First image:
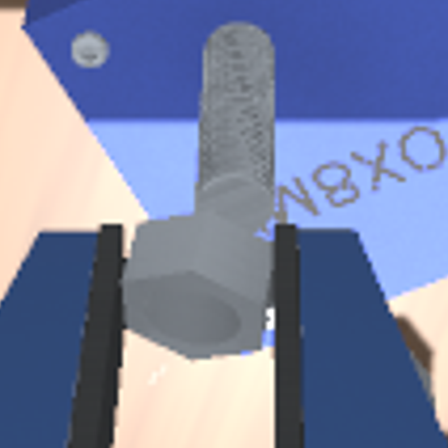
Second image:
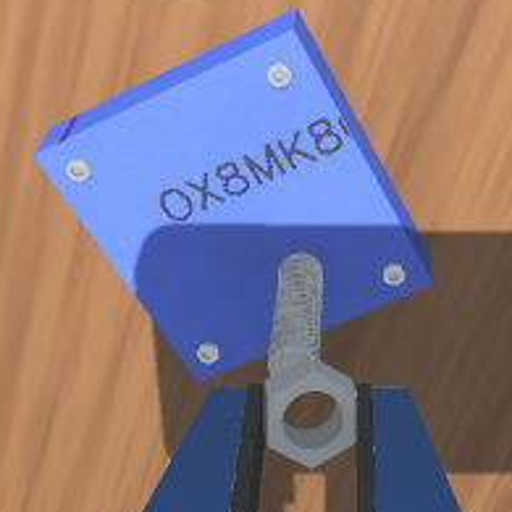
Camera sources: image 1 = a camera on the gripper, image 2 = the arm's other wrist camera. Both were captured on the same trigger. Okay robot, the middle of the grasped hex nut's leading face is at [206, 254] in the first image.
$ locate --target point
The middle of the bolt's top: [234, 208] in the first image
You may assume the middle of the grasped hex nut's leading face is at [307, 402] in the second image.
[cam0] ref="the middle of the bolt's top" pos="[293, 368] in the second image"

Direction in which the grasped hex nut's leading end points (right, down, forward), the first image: [0.15, -0.70, 0.70]
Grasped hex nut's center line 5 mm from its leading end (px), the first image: [196, 300]
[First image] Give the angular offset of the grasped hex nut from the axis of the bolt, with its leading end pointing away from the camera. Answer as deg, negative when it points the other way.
-17
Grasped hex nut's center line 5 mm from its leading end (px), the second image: [311, 415]
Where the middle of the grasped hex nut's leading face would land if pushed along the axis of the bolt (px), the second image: [308, 370]
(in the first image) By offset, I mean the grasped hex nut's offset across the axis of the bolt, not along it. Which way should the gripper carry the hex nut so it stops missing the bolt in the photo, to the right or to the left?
It should carry it to the right.
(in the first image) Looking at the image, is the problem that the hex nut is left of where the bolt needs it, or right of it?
It's left of it.
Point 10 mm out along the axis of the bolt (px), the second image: [289, 410]
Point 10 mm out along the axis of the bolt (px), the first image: [232, 275]
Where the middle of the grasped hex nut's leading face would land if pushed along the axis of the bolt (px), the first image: [209, 204]
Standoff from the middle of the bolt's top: 7.5 mm
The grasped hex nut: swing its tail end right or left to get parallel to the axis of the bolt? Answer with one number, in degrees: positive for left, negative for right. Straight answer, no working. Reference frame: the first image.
-9
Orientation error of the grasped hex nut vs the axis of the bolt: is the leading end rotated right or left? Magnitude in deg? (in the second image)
8° left
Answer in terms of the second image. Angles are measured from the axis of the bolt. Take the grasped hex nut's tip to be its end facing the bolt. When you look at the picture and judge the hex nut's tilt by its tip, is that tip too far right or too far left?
The tip is too far left.
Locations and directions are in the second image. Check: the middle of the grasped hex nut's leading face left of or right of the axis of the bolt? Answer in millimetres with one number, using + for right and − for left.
+2.4
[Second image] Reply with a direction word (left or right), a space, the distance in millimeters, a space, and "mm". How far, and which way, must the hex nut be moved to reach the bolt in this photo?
left 2.4 mm
